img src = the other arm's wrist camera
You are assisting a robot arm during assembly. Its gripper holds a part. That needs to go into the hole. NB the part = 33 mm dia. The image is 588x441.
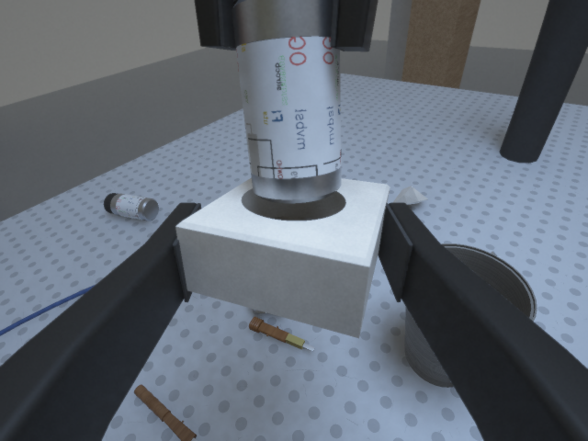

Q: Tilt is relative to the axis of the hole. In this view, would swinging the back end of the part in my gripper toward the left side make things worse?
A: Yes
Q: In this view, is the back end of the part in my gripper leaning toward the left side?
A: Yes
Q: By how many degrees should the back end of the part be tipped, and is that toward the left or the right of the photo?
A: 5°, toward the right.
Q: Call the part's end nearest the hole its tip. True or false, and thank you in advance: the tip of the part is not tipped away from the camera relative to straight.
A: True
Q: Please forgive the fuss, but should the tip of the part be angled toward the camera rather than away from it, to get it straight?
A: No
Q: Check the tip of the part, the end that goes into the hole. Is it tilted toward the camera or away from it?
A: Toward the camera
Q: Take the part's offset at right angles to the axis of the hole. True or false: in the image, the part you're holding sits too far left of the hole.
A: False
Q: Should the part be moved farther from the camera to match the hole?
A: No
